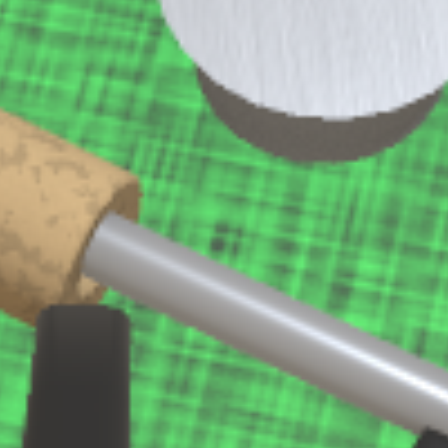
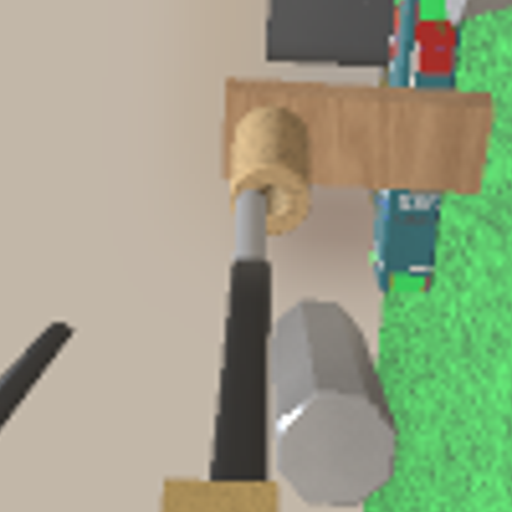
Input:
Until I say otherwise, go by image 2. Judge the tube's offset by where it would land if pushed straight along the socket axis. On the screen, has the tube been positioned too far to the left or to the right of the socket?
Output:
It has been positioned too far to the left.

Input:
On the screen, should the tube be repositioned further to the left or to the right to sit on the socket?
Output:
It should be repositioned further to the right.
